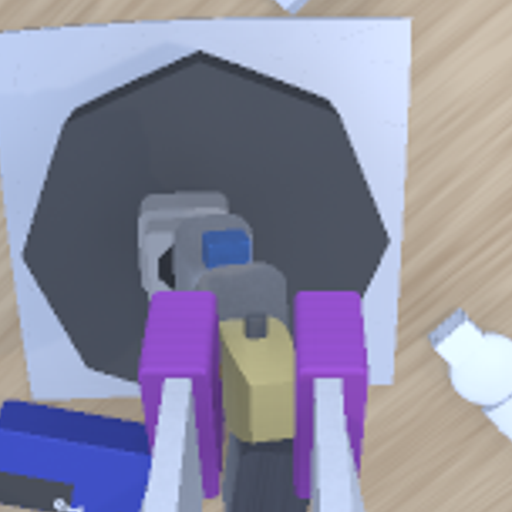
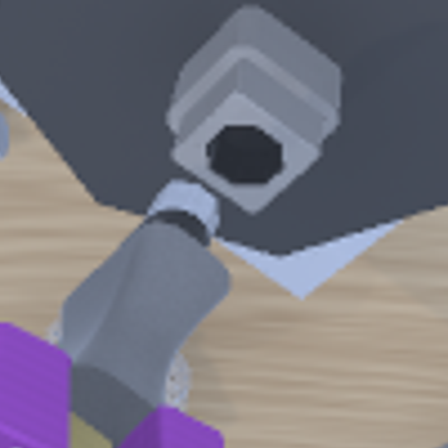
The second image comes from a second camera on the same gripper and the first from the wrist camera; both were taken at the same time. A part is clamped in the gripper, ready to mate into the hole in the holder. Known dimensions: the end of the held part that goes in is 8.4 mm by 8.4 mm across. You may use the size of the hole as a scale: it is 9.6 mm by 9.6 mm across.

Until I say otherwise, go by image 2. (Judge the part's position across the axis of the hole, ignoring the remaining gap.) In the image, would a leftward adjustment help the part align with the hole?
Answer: No
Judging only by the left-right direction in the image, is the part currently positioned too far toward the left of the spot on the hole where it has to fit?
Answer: Yes
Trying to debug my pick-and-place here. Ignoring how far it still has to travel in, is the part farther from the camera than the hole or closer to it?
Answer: Farther
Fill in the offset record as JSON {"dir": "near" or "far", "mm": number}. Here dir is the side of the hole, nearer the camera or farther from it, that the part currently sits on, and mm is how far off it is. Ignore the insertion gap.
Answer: {"dir": "far", "mm": 4.8}
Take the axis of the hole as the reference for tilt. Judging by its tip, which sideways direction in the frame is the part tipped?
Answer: Right
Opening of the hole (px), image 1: [184, 267]
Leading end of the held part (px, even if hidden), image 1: [197, 248]
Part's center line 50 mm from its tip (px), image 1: [249, 360]
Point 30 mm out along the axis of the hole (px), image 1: [181, 333]
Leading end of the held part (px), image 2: [188, 207]
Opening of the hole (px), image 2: [244, 156]
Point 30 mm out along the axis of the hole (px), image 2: [215, 307]
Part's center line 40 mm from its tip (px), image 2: [86, 411]
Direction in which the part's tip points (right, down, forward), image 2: [0.35, -0.72, 0.60]
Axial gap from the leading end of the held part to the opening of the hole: 7.5 mm
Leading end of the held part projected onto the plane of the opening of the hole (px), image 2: [196, 173]
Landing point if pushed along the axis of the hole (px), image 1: [197, 234]
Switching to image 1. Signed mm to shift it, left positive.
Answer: 2.6 mm
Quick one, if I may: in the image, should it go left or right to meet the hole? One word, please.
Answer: left
